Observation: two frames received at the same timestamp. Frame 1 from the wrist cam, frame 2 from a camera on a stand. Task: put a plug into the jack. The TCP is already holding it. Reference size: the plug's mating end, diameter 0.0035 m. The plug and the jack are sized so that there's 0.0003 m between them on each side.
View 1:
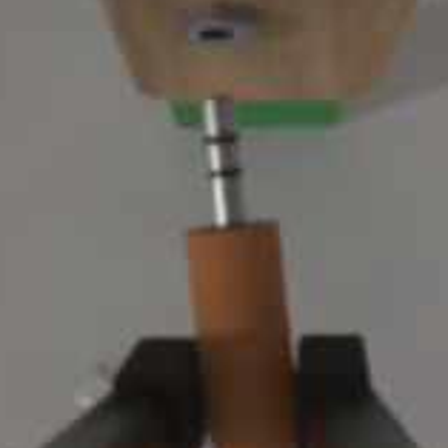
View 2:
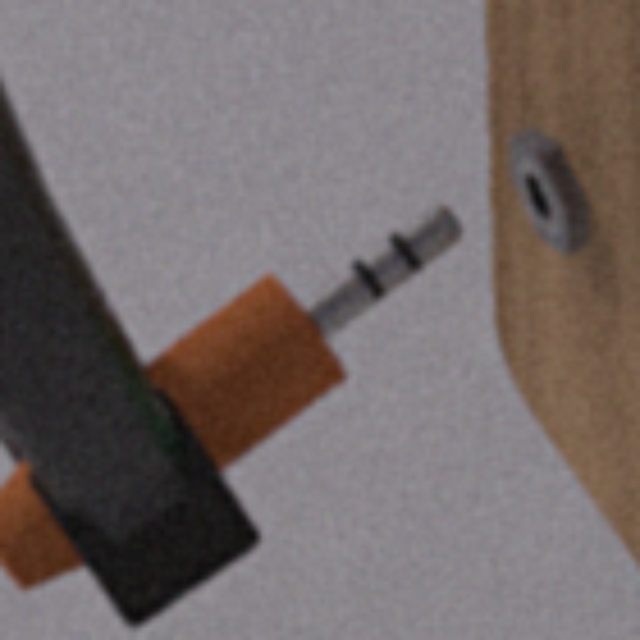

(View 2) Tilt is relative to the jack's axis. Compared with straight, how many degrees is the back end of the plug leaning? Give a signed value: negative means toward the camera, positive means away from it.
+8.6°

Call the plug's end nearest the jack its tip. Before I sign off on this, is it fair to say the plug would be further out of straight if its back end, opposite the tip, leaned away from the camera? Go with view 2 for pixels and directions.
Yes

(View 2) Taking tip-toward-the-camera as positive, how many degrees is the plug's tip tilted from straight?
8.6 degrees

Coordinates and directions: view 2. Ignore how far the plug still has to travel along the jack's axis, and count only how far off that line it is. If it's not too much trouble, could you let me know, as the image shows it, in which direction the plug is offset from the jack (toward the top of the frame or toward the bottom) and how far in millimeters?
Toward the top of the frame, 1 mm

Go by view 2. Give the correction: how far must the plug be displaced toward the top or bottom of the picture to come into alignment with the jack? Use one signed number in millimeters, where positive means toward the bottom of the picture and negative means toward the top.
+1 mm

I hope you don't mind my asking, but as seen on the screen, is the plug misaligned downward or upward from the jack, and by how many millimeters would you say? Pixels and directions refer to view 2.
Upward, 1 mm

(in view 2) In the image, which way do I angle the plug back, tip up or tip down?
Tip down

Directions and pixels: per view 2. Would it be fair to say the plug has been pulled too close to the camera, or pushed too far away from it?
pulled

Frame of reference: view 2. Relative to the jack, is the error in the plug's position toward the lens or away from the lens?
Toward the lens

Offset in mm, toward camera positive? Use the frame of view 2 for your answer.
2 mm
